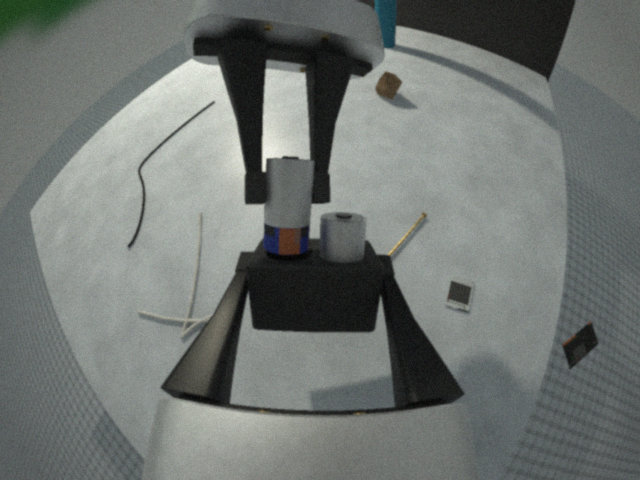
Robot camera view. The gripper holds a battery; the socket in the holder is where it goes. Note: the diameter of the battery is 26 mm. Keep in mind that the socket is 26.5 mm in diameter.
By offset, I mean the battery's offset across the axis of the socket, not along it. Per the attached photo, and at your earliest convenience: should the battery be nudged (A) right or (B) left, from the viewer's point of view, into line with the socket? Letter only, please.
A
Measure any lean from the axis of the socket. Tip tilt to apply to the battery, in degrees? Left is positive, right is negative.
-3°
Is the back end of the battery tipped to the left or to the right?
right
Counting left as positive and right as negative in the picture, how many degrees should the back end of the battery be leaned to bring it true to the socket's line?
3°
